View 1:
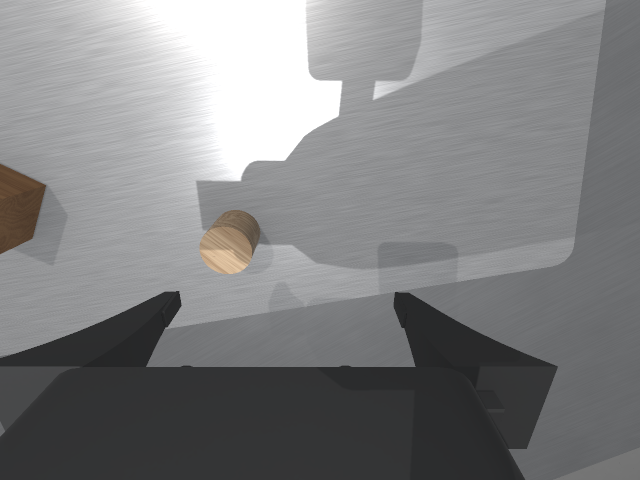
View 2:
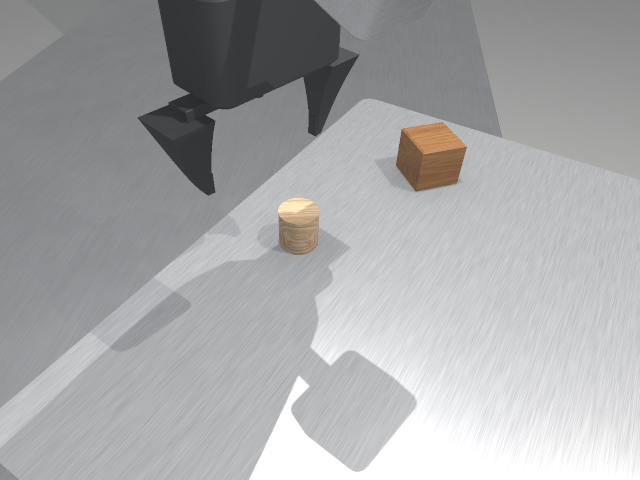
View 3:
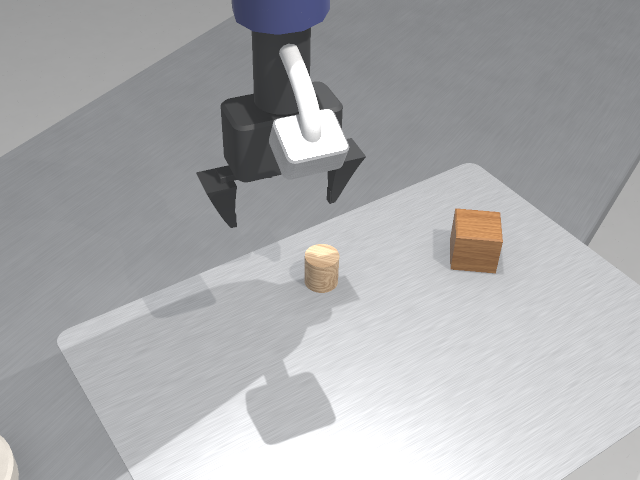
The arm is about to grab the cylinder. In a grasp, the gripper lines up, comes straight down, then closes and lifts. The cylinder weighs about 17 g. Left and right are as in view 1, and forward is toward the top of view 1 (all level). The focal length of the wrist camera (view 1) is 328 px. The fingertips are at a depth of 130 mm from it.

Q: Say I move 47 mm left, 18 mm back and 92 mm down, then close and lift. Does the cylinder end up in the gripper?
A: Yes.

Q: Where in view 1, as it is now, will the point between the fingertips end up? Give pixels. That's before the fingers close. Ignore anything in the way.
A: [229, 246]

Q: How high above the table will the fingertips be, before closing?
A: 19 mm

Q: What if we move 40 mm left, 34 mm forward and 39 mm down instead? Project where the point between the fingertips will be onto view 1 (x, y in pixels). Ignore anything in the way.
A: [204, 189]

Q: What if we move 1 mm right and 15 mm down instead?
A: [293, 279]

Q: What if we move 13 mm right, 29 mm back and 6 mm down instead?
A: [319, 344]

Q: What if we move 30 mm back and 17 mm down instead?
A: [293, 332]
